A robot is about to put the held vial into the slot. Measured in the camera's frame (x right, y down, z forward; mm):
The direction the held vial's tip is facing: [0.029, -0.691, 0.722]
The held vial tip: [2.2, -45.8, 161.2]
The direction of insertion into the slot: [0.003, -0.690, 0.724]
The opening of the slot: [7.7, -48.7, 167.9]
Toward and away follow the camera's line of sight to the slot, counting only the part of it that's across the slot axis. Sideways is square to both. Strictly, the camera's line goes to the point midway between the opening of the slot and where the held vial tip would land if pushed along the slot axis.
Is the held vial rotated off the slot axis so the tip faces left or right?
Right
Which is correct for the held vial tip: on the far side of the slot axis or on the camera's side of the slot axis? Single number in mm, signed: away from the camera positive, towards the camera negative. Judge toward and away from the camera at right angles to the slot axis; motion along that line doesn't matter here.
-2.8
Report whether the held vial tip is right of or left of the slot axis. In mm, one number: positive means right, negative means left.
-5.3
